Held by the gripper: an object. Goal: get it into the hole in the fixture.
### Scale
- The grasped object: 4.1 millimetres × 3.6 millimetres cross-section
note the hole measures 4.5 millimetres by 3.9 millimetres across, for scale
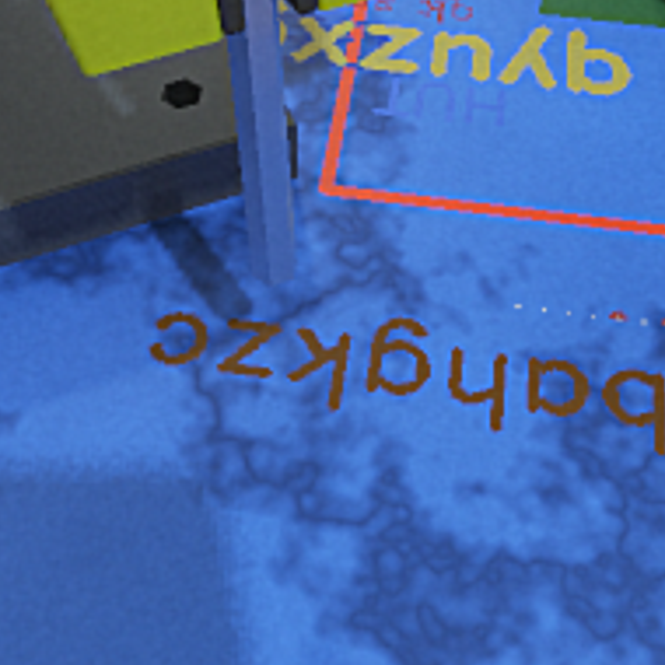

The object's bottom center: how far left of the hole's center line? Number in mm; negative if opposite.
-7.5

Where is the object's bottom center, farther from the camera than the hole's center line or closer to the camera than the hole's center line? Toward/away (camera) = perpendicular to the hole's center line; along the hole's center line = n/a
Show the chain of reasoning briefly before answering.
Bottom at (274, 271), hole at (181, 93)
Gap along the axis ≈ 5.1 mm
Pushed straight in, it lands at (276, 305)
Its miss has a component of 217.2 px closer to the camera
Scale that way ≈ 7.81 px/mm
Offset = 217.2 / 7.81 = 27.8 mm
So: closer

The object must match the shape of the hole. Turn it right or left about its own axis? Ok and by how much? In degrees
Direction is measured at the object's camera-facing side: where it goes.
Hard to tell from this view: probably between 11° left and 18° right. A closer look or another angle would help.

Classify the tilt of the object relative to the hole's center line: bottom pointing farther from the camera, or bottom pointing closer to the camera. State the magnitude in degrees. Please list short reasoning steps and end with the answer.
If it were straight, the object would be seen about 37° from end-on
It's seen about 46° from end-on
Its top leans 46 - 37 = 9° farther from the camera, so its bottom points closer to the camera
So: closer, 9°

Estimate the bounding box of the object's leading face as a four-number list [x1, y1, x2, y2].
[253, 255, 296, 287]

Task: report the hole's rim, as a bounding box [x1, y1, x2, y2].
[161, 79, 202, 108]

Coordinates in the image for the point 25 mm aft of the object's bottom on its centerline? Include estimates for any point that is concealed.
(253, 29)

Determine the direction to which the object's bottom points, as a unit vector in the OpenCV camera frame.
[0.02, 0.74, 0.68]
